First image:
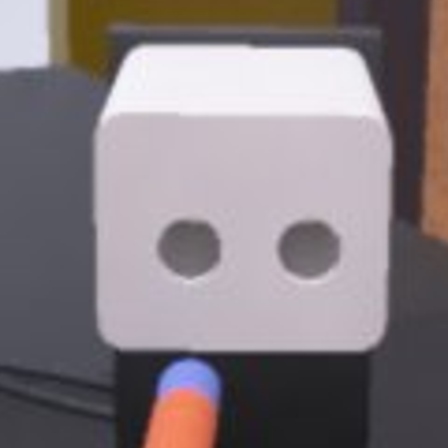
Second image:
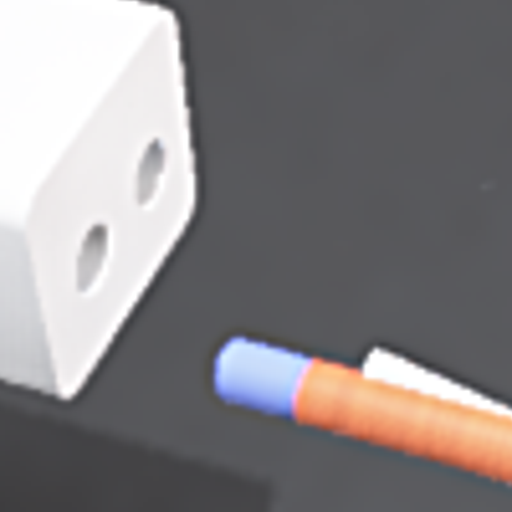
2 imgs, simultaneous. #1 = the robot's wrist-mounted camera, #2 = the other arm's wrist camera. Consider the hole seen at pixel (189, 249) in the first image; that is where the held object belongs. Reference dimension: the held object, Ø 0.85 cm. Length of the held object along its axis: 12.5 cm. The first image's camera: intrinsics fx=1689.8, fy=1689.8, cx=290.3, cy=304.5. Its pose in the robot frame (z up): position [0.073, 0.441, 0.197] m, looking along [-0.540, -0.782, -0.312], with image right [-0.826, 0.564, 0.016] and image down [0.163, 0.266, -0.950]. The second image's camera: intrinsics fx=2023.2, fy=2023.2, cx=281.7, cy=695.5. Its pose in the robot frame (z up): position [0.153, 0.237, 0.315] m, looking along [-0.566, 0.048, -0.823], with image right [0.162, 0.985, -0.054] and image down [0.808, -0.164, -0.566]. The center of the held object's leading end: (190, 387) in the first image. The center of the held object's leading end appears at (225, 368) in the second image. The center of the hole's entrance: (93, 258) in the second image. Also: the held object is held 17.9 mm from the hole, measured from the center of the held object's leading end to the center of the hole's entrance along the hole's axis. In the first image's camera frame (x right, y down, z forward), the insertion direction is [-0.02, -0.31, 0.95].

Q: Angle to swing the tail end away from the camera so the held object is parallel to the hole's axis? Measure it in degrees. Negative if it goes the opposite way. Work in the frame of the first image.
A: 2

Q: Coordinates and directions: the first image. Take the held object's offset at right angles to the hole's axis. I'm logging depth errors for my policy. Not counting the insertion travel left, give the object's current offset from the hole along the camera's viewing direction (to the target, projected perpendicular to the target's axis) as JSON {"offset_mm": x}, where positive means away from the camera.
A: {"offset_mm": 14.8}

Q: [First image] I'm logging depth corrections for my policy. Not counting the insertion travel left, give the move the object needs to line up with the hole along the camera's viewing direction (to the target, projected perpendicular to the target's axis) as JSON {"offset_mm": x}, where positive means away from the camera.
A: {"offset_mm": -14.8}

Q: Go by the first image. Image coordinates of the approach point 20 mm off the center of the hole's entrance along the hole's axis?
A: (184, 290)

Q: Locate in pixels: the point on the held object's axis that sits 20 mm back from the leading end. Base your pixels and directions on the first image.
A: (181, 436)

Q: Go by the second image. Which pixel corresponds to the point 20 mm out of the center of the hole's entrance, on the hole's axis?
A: (229, 296)

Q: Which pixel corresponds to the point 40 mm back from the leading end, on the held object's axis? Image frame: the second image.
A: (496, 444)

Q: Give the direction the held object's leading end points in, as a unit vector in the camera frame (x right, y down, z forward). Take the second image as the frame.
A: [-0.90, -0.30, 0.31]

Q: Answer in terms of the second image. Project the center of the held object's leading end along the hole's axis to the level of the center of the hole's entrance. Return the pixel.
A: (109, 335)

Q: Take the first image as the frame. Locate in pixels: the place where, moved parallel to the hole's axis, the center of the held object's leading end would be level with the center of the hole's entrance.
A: (194, 344)

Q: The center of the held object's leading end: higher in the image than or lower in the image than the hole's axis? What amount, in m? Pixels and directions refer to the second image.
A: lower, 0.0093 m

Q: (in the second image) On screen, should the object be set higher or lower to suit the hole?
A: higher

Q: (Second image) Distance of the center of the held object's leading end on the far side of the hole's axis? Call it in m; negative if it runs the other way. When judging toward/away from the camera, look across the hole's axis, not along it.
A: 0.0117
